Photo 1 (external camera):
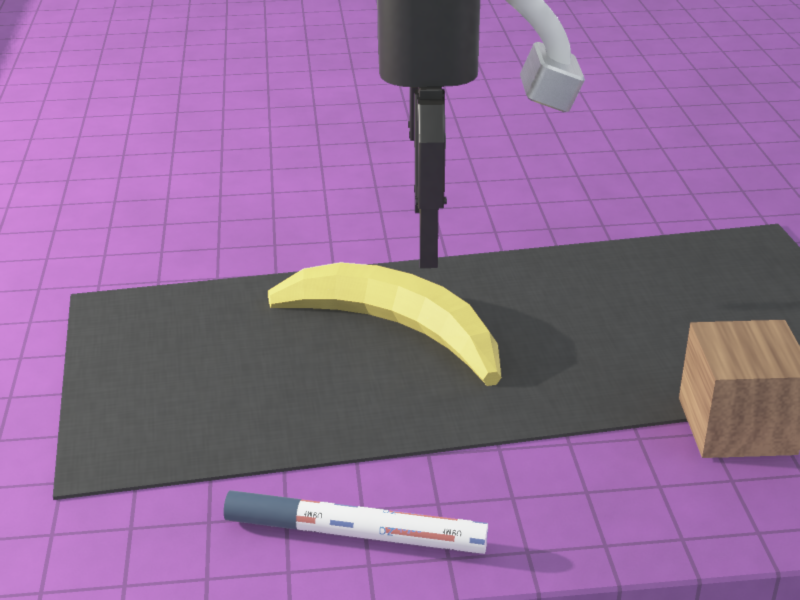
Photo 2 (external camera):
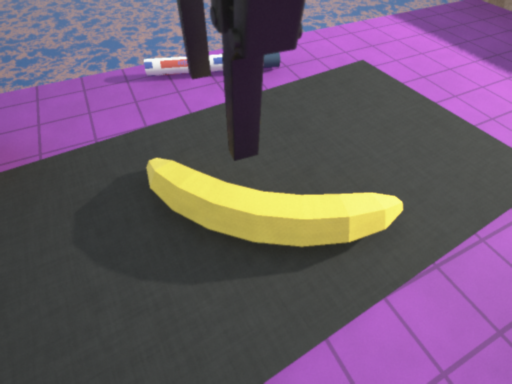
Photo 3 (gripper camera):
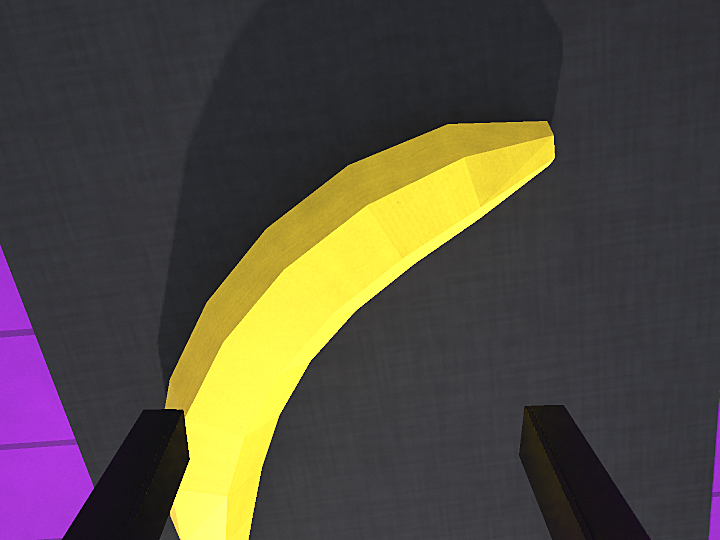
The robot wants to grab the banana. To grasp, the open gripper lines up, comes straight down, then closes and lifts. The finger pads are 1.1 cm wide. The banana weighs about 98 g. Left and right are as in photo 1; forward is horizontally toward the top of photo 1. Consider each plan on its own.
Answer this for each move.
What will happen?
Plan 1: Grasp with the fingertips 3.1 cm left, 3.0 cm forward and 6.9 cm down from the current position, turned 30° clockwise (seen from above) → It's held firmly, and lifts cleanly.
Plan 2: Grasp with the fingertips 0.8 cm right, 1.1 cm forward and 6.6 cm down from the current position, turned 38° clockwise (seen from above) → It's held firmly, and lifts cleanly.
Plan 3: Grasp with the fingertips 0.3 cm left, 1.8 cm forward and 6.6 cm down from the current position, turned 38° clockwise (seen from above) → It's held firmly, and lifts cleanly.
